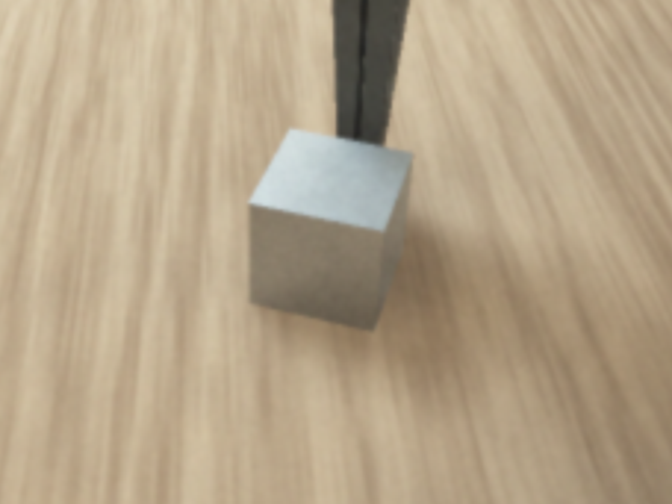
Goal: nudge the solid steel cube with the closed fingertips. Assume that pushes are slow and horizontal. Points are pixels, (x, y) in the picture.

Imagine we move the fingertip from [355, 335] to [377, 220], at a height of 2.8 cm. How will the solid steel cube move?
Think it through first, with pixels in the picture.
In the picture, it goes mostly up.
The center of mass is at [331, 228]. Projected to the push's height, it's at [333, 199].
The push's line passes right of the center of mass.
Pushing up, right of the center of mass, turns it counterclockwise.
Answer: It slides, and turns counterclockwise by about 25° (seen from above).
